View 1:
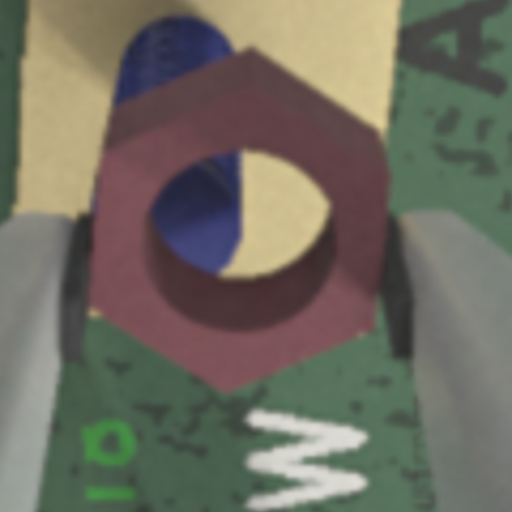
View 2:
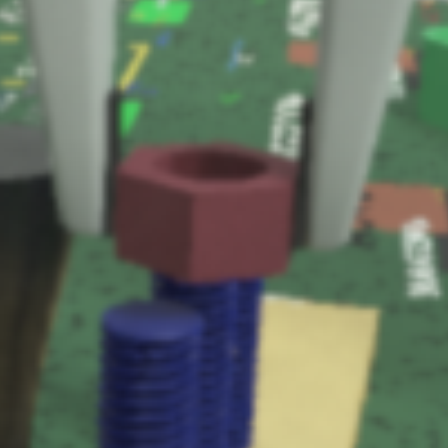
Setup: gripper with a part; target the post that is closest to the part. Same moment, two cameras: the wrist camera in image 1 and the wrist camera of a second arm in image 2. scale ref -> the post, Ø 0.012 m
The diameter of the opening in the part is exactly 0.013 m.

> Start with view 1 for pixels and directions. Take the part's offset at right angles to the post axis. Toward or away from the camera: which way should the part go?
Away from the camera
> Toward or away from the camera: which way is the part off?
Toward the camera
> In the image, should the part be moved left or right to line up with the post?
Left
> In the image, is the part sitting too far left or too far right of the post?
Right
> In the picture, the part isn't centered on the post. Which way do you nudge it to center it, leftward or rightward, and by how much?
Leftward, 5.2 mm
